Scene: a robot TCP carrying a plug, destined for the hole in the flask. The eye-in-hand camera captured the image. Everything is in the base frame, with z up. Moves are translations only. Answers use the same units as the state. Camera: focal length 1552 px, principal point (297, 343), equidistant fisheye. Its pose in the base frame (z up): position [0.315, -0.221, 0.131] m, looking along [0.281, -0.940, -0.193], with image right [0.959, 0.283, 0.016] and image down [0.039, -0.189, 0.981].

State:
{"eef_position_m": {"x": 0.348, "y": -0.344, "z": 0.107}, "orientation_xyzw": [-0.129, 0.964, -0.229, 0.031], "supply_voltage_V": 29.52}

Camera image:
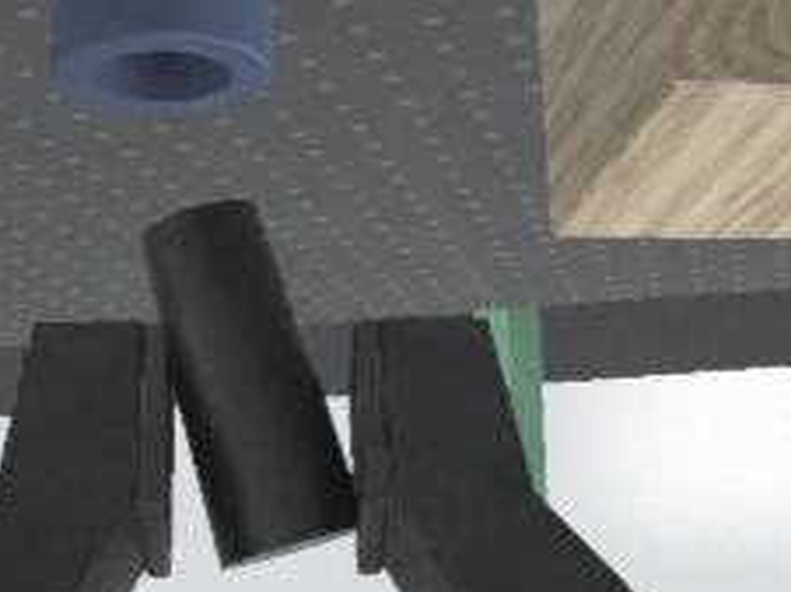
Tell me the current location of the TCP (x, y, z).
{"x": 0.348, "y": -0.344, "z": 0.107}
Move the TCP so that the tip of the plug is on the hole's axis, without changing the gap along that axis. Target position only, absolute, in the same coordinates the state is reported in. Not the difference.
{"x": 0.345, "y": -0.344, "z": 0.107}
